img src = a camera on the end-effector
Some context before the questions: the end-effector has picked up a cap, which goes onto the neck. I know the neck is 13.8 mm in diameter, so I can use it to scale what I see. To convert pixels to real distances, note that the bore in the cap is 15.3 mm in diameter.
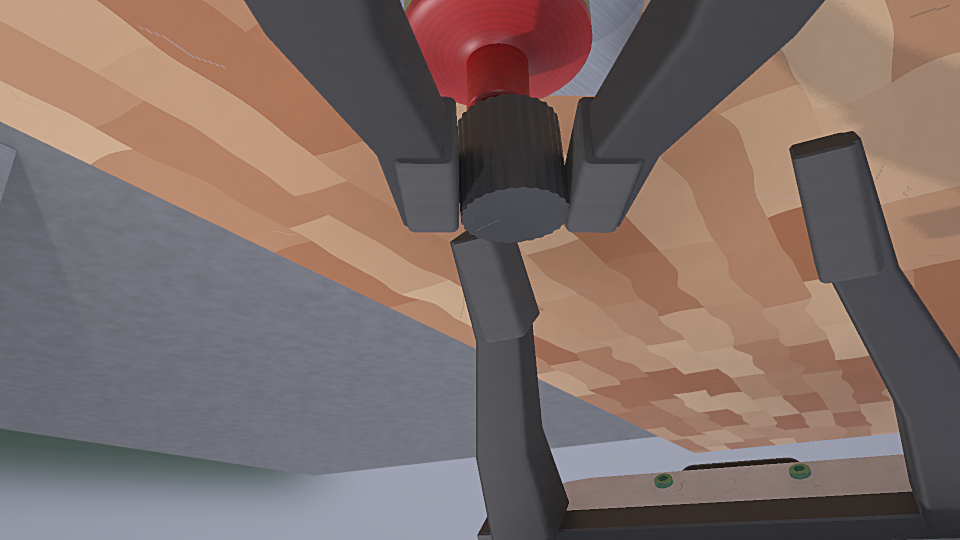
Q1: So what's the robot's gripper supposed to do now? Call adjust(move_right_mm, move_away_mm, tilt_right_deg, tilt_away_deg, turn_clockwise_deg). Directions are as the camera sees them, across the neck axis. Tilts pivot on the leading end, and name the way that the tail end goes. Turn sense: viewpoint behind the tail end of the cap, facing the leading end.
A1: adjust(-1.7, 4.3, -3, 1, 0)
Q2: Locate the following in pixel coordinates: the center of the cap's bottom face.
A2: [507, 128]
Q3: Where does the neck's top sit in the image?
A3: [498, 111]
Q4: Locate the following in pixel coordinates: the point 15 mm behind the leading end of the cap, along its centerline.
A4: [513, 190]
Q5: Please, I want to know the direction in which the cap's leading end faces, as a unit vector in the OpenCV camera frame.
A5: [-0.06, -0.90, 0.43]
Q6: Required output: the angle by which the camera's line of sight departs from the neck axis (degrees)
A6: 53
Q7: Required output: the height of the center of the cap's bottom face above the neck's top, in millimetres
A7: 8
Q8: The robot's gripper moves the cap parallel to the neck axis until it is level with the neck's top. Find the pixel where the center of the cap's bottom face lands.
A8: [506, 98]
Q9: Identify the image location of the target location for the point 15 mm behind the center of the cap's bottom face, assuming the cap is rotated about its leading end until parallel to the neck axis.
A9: [509, 191]
